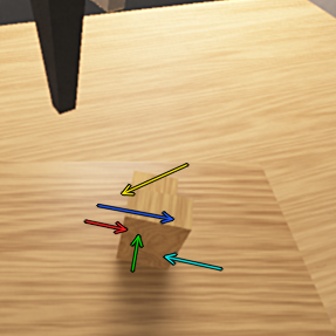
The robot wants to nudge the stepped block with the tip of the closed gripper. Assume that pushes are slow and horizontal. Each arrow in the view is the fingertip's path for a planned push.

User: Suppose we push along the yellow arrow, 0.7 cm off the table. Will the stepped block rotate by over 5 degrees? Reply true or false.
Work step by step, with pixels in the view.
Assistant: The push goes from (186, 164) to (122, 193).
In the view, it goes mostly left.
The center of mass is at (150, 223). Projected to the push's height, it's at (146, 235).
The push's line passes above the center of mass.
Pushing left, above the center of mass, turns it counterclockwise.
Answer: true
